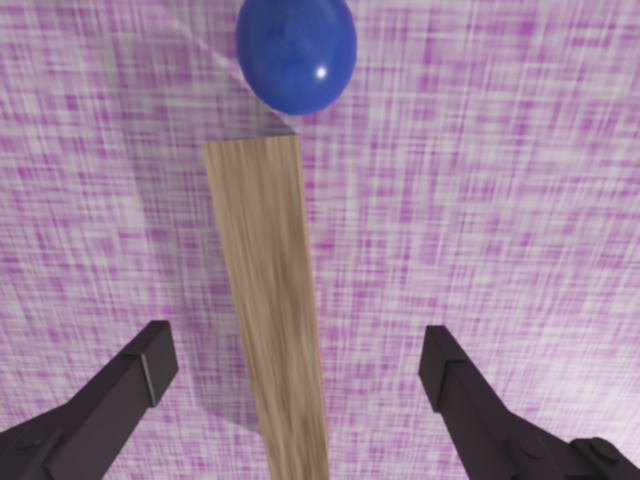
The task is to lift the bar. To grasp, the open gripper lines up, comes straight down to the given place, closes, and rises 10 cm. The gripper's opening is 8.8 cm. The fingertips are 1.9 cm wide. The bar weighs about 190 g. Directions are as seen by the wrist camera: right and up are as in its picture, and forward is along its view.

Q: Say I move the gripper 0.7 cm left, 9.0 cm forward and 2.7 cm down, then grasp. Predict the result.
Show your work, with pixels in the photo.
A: Open fingertips: (232, 336) and (362, 338)
Their height above the table: 0.7 cm
Way in: clear.
The fingers overlap it by 2.5 cm from their tips.
Width at the pads: 4.3 cm
Once gripped, the pads press on it about 5° from head-on.
Weight: about 190 g
Center of mass: (284, 336), 0.8 cm horizontally from the middle of where it's gripped
The pads can hold that.
Answer: It's held firmly, and lifts cleanly.

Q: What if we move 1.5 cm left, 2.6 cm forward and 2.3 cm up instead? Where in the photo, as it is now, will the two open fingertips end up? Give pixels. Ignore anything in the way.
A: (171, 272) and (366, 276)

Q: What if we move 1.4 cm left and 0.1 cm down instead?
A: (135, 347) and (381, 352)

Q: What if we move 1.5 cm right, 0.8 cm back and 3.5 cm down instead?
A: (206, 460) and (474, 465)

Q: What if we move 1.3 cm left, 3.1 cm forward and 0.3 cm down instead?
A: (181, 326) and (369, 330)

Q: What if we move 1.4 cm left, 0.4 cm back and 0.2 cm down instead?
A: (128, 357) and (384, 362)

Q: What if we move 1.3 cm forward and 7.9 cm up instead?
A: (191, 139) and (409, 142)

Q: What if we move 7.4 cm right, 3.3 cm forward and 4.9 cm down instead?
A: (367, 423) and (552, 426)

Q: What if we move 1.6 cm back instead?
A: (148, 365) and (440, 371)
